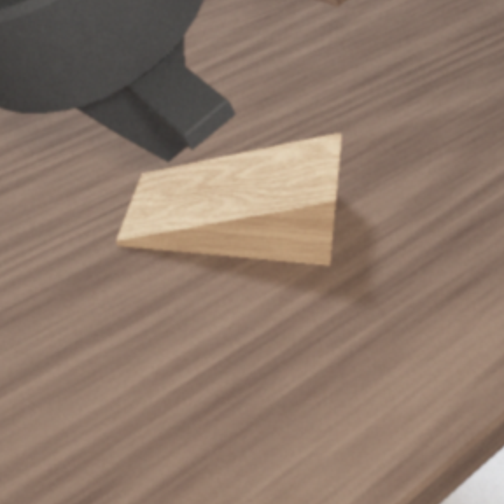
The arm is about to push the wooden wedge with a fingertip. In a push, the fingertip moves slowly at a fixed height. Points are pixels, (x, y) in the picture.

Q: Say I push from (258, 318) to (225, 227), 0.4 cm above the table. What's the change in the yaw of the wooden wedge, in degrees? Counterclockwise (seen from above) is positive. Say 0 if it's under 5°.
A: -24
